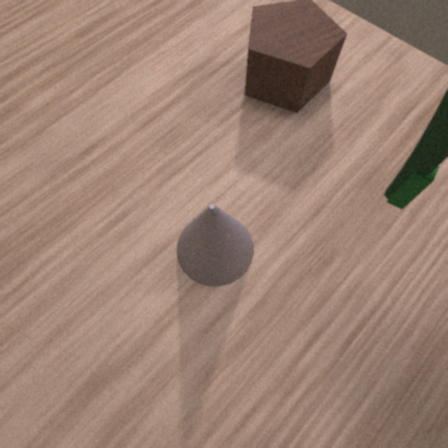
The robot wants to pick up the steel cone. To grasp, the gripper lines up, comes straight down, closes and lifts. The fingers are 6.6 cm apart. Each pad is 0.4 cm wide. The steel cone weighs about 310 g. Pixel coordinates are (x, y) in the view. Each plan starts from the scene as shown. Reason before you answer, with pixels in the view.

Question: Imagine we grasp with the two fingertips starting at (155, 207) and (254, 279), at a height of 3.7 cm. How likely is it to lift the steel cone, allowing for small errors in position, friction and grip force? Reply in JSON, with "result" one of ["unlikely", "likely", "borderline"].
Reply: Way in: clear.
The fingers overlap it by 0.3 cm from their tips.
They only catch its edge, so the first finger pushes it aside.
Answer: {"result": "unlikely"}

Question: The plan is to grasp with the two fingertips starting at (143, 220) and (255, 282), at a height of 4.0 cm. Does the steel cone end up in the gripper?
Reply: Way in: clear.
Between the pads: nothing. They close 0.6 cm to the side of it.
Answer: No
